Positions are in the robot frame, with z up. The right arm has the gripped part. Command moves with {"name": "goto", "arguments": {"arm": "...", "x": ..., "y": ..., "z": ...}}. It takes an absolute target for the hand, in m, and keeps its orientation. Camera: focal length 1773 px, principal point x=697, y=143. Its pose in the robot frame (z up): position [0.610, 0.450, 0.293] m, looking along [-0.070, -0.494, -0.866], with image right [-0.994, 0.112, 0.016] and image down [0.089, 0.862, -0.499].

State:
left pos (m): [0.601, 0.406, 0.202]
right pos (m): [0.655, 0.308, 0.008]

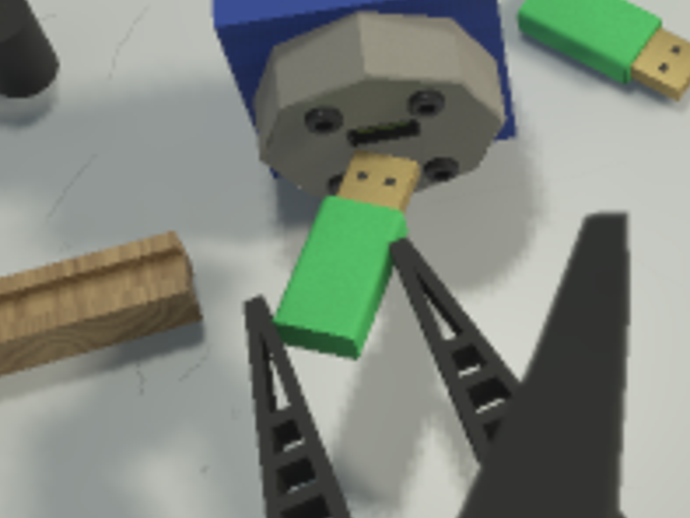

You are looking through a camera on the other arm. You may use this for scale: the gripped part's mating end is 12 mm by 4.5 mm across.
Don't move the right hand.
{"name": "goto", "arguments": {"arm": "right", "x": 0.655, "y": 0.308, "z": 0.008}}
